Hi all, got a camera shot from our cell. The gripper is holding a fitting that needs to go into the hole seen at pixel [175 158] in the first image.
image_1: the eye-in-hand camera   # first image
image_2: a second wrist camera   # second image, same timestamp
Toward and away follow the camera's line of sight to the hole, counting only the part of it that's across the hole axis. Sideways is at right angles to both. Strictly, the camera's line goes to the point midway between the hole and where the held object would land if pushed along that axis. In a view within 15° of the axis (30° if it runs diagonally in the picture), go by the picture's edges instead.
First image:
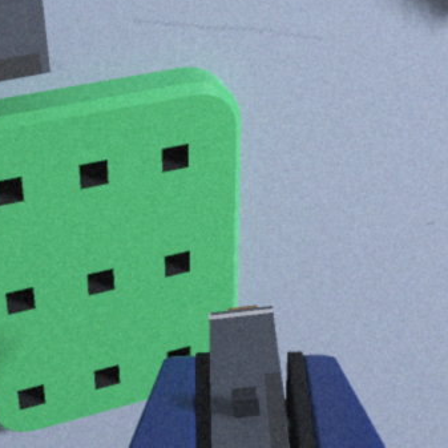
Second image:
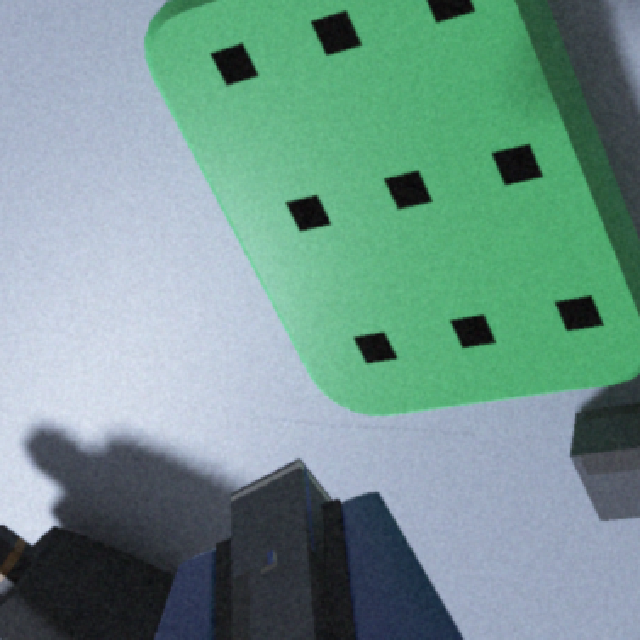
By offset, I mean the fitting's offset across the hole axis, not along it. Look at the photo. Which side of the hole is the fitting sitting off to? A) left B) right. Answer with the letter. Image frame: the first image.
A

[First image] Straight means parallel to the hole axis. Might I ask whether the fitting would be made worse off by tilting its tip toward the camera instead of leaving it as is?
No

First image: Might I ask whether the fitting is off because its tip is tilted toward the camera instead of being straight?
No

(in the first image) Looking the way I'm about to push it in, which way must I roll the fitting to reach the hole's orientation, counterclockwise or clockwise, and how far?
Clockwise, 7°.

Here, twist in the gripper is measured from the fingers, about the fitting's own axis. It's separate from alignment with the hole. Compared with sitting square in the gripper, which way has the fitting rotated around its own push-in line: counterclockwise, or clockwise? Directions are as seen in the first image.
It has rotated counterclockwise, by 7 degrees.

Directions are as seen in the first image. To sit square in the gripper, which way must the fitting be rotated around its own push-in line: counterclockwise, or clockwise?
It must be rotated clockwise, by 7 degrees.

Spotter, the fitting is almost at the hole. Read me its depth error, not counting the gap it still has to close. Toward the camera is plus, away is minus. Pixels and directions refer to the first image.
-5.7 mm

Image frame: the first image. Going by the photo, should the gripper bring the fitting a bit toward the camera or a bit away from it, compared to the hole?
A bit toward the camera, 5.7 mm.

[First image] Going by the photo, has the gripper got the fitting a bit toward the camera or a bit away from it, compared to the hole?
A bit away from the camera, 5.7 mm.

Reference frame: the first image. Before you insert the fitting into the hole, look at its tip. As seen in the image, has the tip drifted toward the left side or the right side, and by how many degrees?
The right side, 17 degrees
